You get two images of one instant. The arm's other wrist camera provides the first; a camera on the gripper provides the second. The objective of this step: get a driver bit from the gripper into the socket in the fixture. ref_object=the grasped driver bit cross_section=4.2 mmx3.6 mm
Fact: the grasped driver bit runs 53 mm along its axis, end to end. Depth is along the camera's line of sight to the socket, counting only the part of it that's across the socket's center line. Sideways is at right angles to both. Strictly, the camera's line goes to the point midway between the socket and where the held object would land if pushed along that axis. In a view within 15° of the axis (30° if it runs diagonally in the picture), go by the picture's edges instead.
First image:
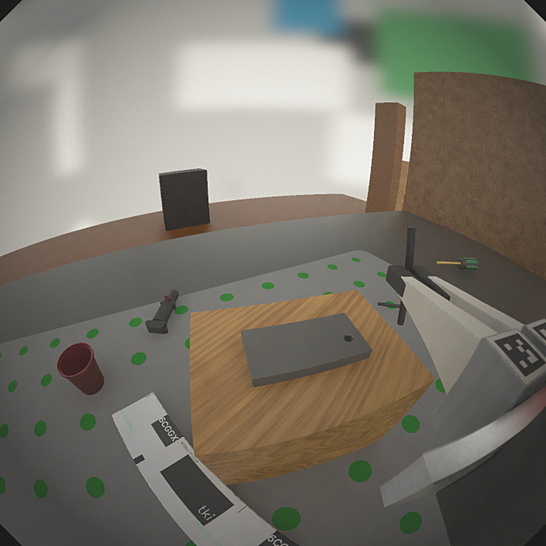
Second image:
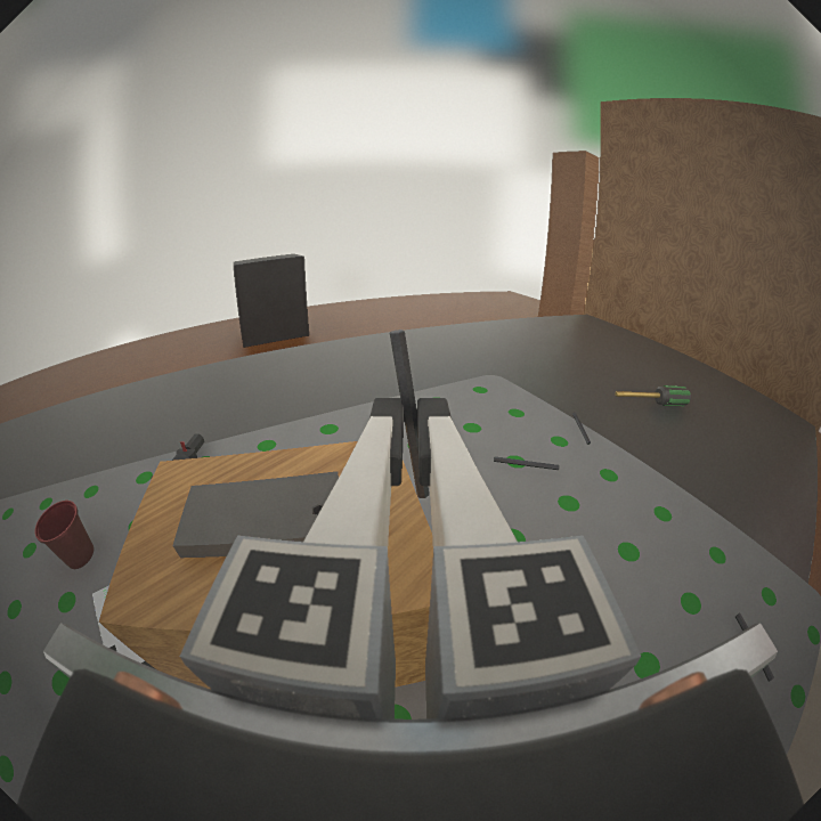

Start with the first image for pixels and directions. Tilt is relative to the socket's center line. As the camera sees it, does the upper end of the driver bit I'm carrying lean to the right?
No

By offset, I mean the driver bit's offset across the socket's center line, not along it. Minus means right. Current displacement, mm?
-22.6 mm

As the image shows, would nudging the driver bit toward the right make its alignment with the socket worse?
Yes

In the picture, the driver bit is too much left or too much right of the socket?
Too much right

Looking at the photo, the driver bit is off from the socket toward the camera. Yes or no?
No
